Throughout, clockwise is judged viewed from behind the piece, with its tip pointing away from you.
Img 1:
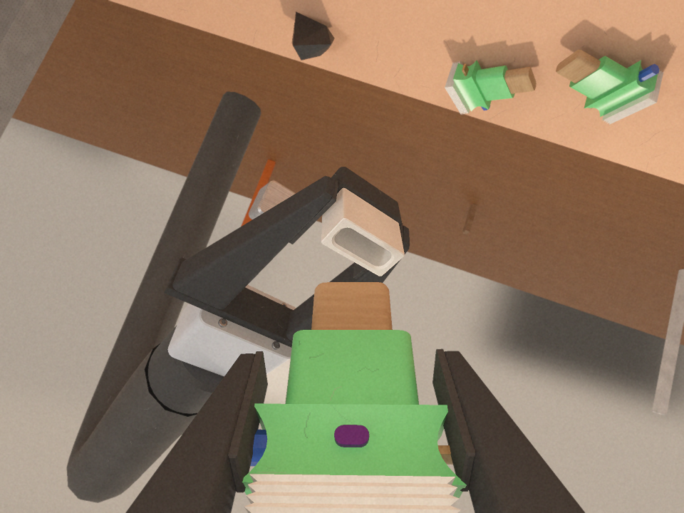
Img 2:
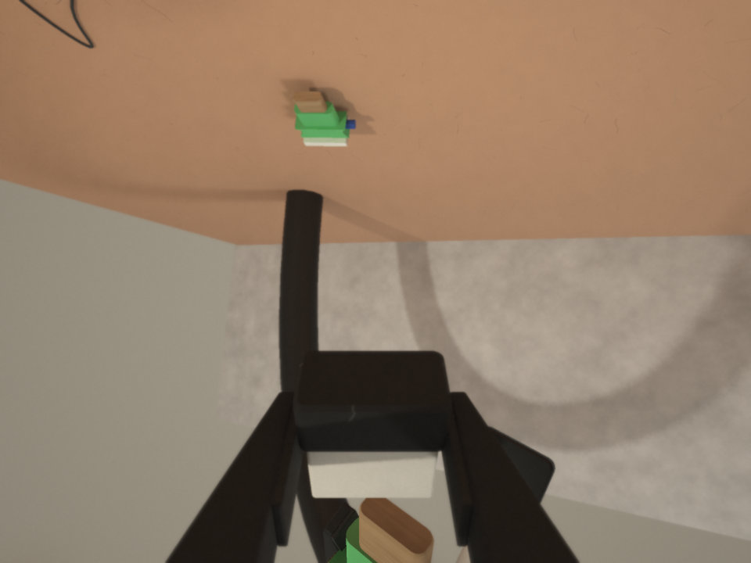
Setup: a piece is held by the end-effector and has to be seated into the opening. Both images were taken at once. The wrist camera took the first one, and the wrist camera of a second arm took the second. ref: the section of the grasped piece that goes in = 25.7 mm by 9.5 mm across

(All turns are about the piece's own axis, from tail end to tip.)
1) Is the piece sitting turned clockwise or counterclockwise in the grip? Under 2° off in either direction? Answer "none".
none
